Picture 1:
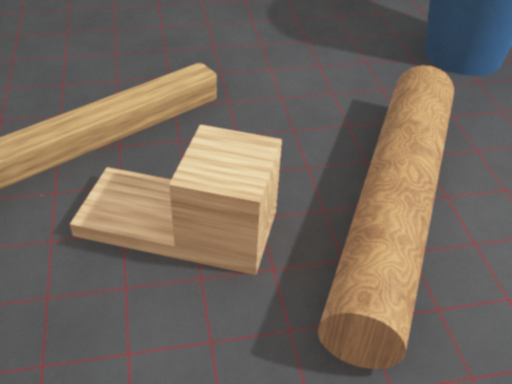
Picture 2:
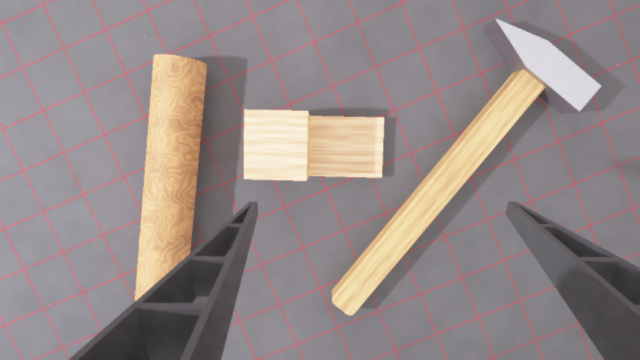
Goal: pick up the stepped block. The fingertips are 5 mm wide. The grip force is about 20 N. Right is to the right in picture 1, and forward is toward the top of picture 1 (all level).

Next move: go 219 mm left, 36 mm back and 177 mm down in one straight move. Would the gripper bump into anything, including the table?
Yes.
